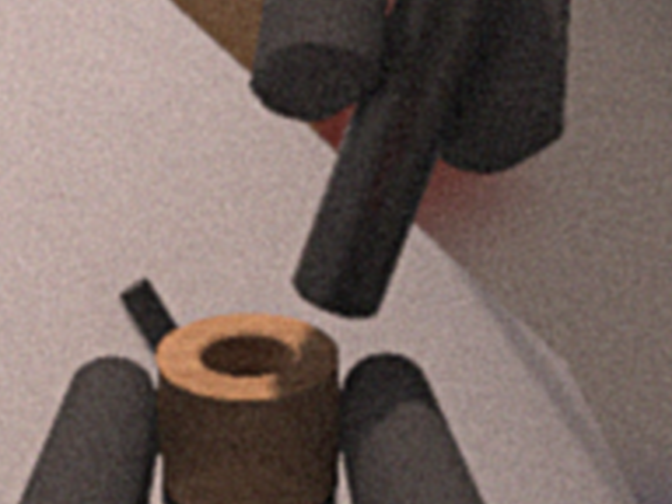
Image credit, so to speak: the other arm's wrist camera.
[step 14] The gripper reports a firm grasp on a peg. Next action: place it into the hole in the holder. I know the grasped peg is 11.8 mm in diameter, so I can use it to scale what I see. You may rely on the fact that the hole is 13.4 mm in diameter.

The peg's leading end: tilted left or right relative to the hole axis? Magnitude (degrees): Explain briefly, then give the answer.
Leading end at (332, 301)
30 mm back along its center line: (416, 79)
If it were straight, that would be at (335, 68)
The difference has a component of 83.3 px right
At about 8.39 px/mm, that's 83.3 / 8.39 = 9.9 mm
Its back end leans asin(9.9 / 30) = 19° that way, so its leading end points left
So: 19 degrees left

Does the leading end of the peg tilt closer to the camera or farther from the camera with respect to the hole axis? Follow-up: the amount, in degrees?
4 degrees closer

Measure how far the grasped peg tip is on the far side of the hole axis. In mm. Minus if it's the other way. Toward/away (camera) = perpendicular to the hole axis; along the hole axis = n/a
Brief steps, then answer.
Leading end at (332, 301), hole at (248, 352)
Gap along the axis ≈ 11.8 mm
Pushed straight in, it lands at (332, 385)
Its miss has a component of 32.7 px closer to the camera
Scale that way ≈ 3.61 px/mm
Offset = 32.7 / 3.61 = 9.1 mm
So: -9.1

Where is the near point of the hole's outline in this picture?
(246, 376)

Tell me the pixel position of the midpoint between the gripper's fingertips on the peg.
(403, 122)

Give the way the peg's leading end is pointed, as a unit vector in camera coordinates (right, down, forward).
[-0.32, 0.93, 0.20]
